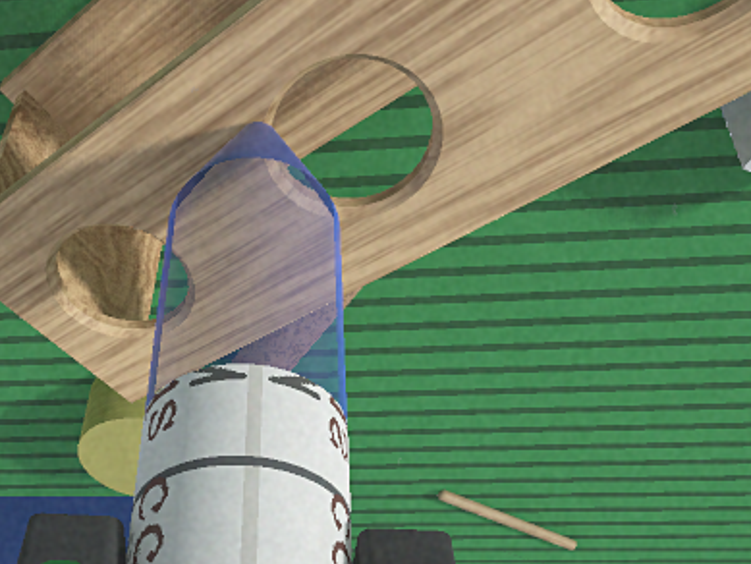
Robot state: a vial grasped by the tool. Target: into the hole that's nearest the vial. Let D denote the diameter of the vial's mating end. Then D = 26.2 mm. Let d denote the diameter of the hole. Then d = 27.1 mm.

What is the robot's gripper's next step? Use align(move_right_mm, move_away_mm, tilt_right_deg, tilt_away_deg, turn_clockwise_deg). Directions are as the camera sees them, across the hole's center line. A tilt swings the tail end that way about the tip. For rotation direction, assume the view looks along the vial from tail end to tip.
align(15.6, 0.7, -2, 0, 0)
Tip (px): (258, 139)
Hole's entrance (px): (351, 144)
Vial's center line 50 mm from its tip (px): (248, 364)
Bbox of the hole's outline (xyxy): [270, 64, 433, 212]
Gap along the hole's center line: 1.2 mm
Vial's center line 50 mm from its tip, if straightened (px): (234, 364)
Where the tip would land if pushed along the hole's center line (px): (258, 135)
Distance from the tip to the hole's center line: 15.6 mm
